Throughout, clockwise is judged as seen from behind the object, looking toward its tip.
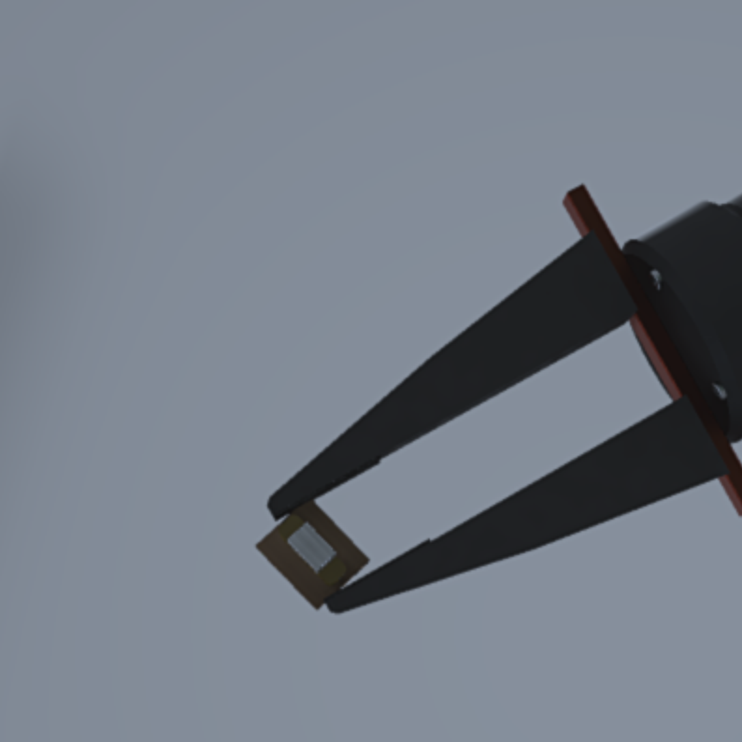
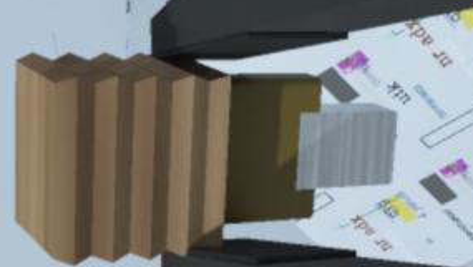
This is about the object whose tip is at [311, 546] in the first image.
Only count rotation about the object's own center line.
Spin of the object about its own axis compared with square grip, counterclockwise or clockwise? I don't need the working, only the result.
Clockwise
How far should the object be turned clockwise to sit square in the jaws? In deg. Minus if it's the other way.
-13
